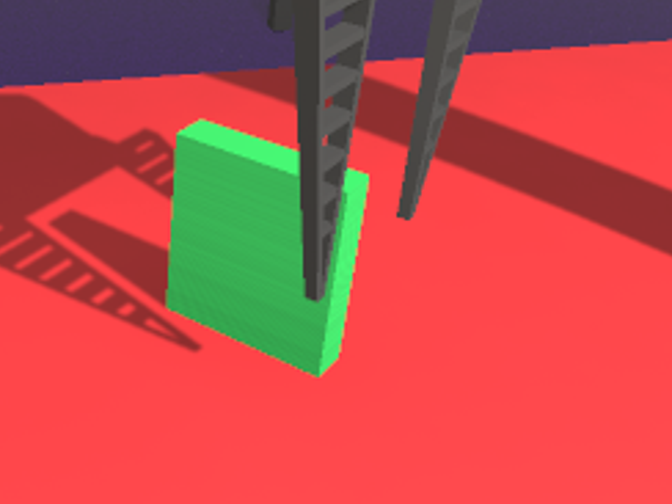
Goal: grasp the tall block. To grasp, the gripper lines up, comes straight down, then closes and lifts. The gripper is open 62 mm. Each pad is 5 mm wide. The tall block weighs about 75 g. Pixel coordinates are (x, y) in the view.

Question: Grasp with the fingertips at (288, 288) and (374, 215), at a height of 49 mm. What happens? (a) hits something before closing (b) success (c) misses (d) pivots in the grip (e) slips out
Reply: b
